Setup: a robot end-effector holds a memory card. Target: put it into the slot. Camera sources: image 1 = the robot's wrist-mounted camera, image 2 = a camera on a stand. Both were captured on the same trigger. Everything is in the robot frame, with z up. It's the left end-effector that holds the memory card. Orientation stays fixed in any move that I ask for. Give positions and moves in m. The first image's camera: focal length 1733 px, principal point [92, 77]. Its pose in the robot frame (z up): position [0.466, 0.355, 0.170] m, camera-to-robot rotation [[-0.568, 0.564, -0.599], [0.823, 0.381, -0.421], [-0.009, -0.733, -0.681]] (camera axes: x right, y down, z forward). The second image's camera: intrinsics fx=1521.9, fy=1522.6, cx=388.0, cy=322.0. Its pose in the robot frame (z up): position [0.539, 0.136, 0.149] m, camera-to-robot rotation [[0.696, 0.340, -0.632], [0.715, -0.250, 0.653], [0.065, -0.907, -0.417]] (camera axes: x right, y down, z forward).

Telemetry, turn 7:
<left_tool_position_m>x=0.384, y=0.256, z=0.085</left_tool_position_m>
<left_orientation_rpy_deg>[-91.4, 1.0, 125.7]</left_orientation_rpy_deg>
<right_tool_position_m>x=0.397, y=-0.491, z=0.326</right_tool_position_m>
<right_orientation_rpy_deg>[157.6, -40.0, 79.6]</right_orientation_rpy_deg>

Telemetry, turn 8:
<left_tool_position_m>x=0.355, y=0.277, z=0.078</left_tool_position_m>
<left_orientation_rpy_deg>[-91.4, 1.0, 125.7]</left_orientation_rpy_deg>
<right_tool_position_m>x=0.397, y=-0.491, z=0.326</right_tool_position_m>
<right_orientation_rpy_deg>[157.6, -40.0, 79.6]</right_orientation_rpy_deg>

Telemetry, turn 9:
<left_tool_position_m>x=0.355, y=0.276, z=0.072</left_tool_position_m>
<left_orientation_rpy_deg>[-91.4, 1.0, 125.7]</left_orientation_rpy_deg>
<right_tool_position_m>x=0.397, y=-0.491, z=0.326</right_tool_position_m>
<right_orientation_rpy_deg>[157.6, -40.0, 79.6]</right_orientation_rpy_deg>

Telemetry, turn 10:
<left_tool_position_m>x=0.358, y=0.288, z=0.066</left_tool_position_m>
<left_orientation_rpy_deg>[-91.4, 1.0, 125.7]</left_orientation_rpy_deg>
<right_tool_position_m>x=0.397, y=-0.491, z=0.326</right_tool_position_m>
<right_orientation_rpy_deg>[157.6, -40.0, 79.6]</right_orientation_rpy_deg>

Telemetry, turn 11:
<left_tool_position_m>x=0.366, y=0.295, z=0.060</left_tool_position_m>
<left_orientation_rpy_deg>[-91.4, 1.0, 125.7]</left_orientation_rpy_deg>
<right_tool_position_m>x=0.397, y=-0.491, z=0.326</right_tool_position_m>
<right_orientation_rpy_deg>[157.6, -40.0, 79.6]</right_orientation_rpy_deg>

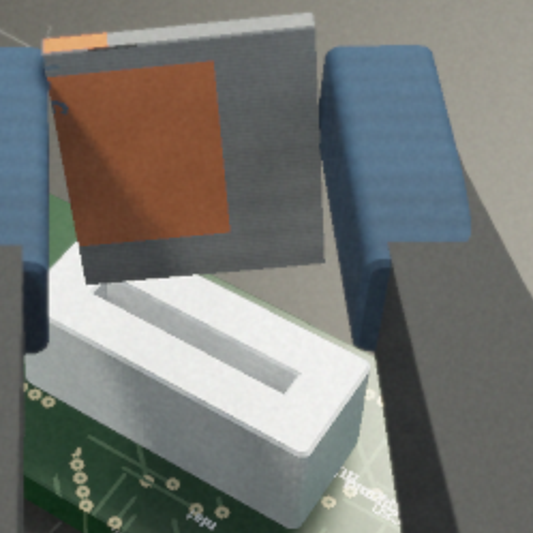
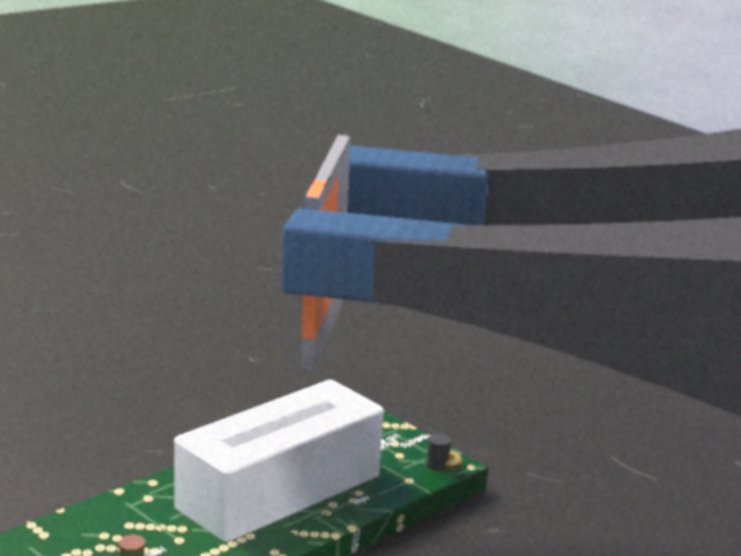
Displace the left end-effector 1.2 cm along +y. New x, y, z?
x=0.366, y=0.307, z=0.060

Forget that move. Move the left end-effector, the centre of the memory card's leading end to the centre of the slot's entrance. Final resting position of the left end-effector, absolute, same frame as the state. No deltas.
x=0.361, y=0.291, z=0.042
